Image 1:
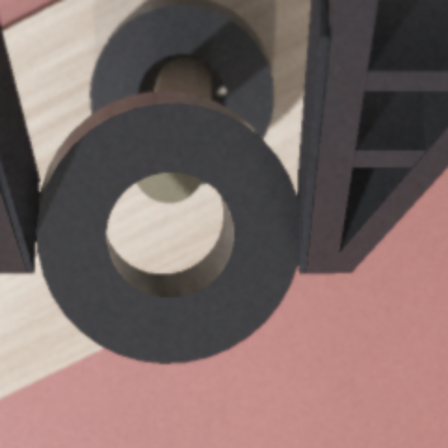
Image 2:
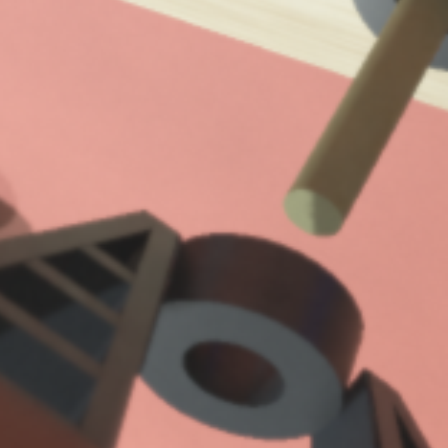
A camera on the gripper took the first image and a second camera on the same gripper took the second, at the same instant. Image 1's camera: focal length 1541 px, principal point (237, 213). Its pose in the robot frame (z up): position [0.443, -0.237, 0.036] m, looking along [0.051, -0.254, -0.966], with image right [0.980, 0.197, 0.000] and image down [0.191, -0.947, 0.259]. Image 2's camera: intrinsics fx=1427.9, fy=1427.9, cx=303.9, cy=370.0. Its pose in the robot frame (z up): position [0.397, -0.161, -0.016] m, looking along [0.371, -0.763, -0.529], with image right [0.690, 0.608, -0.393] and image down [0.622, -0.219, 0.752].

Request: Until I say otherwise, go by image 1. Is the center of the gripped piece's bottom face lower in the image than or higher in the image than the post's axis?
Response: lower
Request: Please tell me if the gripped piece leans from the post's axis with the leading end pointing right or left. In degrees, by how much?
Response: left, 6 degrees
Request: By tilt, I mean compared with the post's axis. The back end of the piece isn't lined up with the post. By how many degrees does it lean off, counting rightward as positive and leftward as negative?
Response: +6°
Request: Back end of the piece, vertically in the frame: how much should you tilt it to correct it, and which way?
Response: 4°, down
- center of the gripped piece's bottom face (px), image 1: (163, 215)
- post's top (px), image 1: (168, 169)
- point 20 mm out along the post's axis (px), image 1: (158, 224)
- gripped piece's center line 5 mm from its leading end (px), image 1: (167, 226)
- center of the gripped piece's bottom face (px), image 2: (259, 305)
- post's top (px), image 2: (312, 213)
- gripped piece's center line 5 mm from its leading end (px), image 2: (245, 343)
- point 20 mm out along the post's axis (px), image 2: (233, 354)
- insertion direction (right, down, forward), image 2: [0.39, -0.75, 0.53]
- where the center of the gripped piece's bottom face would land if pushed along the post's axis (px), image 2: (307, 219)
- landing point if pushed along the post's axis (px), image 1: (169, 181)
